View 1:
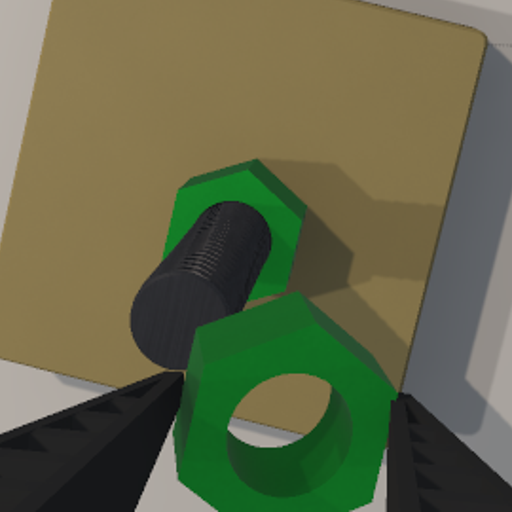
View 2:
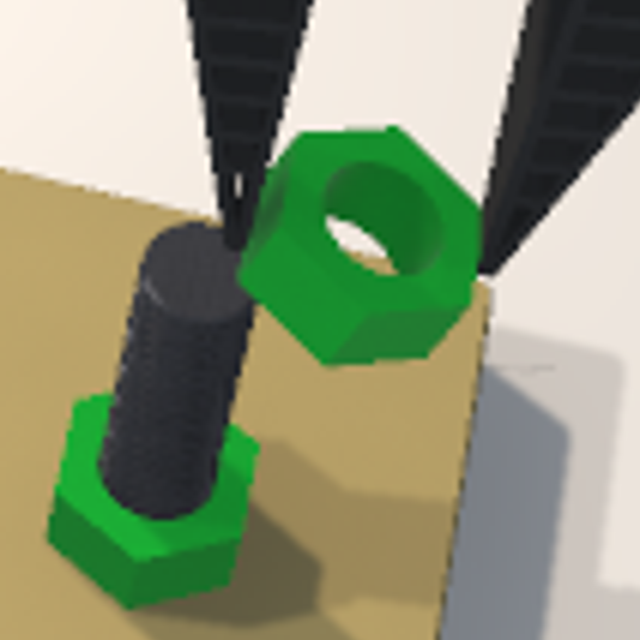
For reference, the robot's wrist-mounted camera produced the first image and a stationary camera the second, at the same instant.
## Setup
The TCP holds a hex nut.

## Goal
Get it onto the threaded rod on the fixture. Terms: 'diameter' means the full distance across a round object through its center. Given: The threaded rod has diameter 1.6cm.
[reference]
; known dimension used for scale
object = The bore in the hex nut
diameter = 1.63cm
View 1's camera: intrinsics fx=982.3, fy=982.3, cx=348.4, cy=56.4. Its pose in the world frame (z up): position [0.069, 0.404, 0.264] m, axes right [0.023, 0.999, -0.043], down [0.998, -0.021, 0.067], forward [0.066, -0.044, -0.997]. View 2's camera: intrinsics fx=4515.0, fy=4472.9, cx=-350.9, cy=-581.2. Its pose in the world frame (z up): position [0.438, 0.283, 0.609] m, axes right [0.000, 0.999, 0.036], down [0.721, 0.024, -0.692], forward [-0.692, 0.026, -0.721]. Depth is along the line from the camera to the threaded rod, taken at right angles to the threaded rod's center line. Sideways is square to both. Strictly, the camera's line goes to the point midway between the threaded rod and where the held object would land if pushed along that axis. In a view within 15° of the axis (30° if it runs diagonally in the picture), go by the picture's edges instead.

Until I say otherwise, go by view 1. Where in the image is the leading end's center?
(274, 391)

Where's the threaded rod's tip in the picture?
(179, 322)

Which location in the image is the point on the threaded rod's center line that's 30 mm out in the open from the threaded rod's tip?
(125, 406)

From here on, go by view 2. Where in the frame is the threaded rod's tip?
(202, 270)

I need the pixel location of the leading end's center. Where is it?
(338, 274)

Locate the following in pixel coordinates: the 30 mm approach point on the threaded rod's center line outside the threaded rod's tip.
(232, 136)

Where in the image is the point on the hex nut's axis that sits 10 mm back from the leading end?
(371, 233)

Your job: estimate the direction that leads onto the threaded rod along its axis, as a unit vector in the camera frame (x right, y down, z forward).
[-0.04, 0.69, 0.72]

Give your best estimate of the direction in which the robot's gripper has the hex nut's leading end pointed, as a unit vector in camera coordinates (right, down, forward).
[-0.30, 0.64, 0.70]

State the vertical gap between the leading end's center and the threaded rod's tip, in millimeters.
9.9

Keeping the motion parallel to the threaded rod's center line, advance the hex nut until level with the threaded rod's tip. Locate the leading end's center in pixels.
(327, 317)

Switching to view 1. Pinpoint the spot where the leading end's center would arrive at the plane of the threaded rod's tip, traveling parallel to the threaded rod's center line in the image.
(282, 364)

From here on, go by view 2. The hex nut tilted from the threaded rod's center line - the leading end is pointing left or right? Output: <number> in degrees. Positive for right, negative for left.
-15

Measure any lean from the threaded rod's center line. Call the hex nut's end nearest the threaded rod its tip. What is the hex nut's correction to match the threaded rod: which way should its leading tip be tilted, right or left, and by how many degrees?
Right, 15 degrees

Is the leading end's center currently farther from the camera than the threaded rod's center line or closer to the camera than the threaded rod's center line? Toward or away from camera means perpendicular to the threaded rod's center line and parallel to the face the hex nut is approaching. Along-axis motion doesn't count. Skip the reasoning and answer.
Closer

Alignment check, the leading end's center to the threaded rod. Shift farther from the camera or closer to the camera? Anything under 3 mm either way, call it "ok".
ok

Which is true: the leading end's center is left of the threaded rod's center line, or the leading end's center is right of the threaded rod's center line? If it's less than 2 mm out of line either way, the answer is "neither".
Right

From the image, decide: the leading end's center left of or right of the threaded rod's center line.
Right
